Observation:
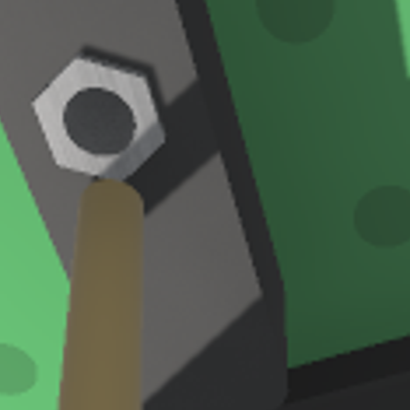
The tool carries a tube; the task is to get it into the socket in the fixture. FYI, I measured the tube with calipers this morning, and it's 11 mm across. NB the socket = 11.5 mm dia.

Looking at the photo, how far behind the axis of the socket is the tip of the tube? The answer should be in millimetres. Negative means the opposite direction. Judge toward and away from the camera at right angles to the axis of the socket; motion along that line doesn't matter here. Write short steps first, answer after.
Tip at [111, 209], socket at [99, 122]
Gap along the axis ≈ 0.5 mm
Pushed straight in, it lands at [111, 208]
Its miss has a component of 79.7 px away from the viewer
Scale that way ≈ 5.54 px/mm
Offset = 79.7 / 5.54 = 14.4 mm
So: +14.4
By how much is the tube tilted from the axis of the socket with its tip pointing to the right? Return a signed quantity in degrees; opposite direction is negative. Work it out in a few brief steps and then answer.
Tip at [111, 209]
50 mm back along its center line: [101, 380]
If it were straight, that would be at [80, 389]
The difference has a component of 18.8 px to the right
At about 7.41 px/mm, that's 18.8 / 7.41 = 2.5 mm
Its tail end leans asin(2.5 / 50) = 3° that way, so its tip points to the left
So: -3
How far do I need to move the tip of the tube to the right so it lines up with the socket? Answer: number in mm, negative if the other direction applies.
-4.4
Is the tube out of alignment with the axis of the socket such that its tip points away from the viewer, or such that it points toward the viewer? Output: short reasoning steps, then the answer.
Tip at [111, 209]
50 mm back along its center line: [101, 380]
If it were straight, that would be at [80, 389]
The difference has a component of 12.8 px toward the viewer
At about 5.7 px/mm, that's 12.8 / 5.7 = 2.2 mm
Its tail end leans asin(2.2 / 50) = 3° that way, so its tip points away from the viewer
So: away
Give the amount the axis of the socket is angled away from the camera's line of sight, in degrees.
26°
